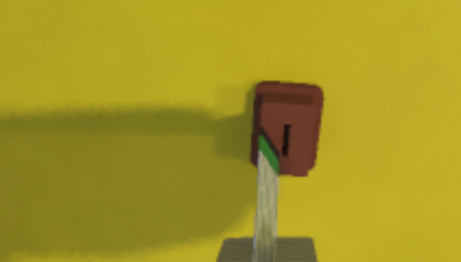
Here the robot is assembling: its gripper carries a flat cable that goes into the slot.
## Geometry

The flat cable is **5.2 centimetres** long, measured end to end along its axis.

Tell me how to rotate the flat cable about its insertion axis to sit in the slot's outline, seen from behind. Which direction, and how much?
Clockwise, 32 degrees
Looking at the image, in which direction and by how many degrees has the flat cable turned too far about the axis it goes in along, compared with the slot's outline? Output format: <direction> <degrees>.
counterclockwise 32
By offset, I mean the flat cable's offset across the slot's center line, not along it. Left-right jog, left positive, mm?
-3.9 mm
